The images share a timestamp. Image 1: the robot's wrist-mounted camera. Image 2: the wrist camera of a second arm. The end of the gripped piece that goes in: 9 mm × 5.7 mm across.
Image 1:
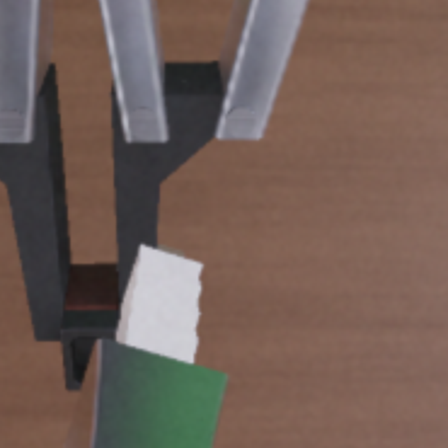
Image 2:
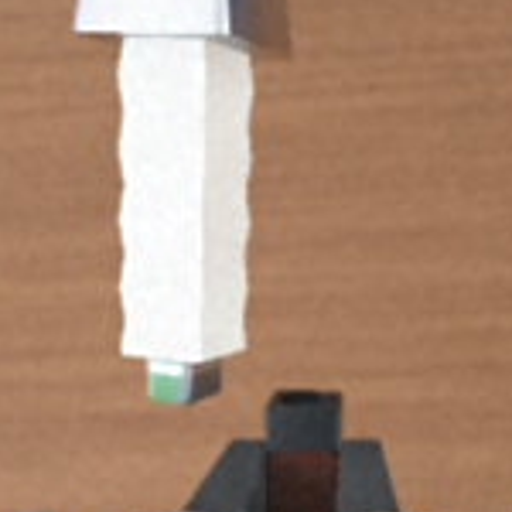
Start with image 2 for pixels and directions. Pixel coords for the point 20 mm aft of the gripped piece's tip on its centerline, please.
(187, 221)
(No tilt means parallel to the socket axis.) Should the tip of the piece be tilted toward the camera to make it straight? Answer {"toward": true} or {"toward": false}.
{"toward": true}
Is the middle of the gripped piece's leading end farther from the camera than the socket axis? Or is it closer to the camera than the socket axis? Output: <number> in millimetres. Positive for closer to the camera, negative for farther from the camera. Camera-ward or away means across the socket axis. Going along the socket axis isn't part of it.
+19
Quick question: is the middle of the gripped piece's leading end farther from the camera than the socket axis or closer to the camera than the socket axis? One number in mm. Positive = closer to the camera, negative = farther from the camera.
+19
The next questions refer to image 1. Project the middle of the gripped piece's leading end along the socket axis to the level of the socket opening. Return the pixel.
(162, 259)
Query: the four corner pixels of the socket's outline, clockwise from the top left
(69, 338), (108, 337), (111, 384), (74, 384)
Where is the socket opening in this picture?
(91, 361)
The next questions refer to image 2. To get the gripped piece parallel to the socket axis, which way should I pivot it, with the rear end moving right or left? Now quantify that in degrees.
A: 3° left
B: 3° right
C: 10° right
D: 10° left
A
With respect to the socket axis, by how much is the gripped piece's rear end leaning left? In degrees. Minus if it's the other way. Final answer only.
-3
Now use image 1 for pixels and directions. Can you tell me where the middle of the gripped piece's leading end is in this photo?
(162, 270)
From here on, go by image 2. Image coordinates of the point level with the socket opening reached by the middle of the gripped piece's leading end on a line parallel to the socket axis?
(186, 426)
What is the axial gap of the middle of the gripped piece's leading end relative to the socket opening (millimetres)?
4
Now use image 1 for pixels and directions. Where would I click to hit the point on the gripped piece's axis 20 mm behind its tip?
(154, 338)
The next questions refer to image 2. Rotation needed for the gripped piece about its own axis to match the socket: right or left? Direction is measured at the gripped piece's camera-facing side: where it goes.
right
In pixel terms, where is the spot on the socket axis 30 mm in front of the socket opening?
(303, 172)
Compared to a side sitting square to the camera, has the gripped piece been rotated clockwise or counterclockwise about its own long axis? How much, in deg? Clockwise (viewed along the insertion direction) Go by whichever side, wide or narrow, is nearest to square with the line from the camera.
28° clockwise
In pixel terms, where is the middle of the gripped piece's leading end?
(185, 395)
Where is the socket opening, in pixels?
(305, 397)
